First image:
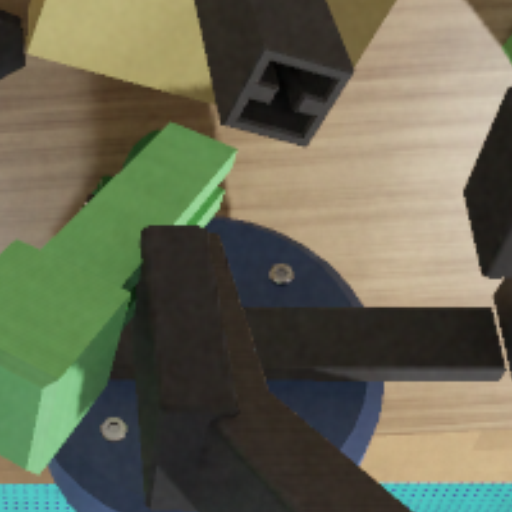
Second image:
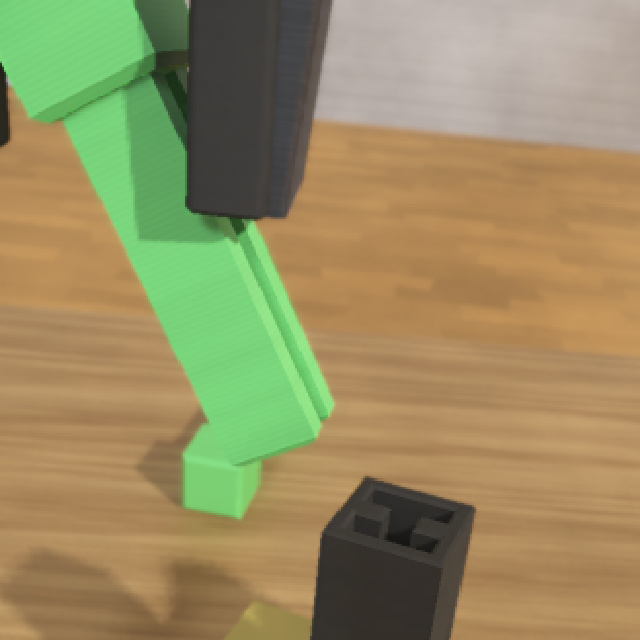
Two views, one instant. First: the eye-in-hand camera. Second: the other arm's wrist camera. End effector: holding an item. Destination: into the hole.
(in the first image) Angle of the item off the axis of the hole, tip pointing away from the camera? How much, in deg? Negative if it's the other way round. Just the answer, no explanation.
19
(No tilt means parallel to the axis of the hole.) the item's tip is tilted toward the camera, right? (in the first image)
no
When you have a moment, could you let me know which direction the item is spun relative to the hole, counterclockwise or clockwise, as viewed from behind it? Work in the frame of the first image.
Counterclockwise
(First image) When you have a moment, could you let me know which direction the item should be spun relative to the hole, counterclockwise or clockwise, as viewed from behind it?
Clockwise
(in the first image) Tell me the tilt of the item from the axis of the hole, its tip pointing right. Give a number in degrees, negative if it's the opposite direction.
25
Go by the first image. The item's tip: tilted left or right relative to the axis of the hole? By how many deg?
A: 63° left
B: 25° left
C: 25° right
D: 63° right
C
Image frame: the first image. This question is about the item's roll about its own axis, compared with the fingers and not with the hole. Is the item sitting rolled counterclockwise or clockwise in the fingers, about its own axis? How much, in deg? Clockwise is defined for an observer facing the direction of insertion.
9° clockwise
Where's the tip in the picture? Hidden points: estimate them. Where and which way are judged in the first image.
(197, 163)
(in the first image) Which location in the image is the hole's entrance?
(286, 100)
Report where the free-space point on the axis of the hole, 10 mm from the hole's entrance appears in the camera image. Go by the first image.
(300, 144)
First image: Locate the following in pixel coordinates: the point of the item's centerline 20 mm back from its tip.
(133, 234)
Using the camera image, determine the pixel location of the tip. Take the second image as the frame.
(286, 440)
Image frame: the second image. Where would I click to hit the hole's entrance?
(401, 516)
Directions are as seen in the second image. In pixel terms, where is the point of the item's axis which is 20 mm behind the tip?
(203, 260)
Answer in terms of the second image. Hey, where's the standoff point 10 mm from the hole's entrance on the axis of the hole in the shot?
(413, 438)
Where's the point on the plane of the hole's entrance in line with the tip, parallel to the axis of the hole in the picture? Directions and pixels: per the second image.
(280, 519)
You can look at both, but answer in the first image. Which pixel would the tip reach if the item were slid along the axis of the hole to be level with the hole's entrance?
(189, 120)
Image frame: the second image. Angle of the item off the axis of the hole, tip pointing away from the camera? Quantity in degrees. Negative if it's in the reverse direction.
-10
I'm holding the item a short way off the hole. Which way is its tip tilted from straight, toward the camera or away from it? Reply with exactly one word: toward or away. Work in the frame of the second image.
toward
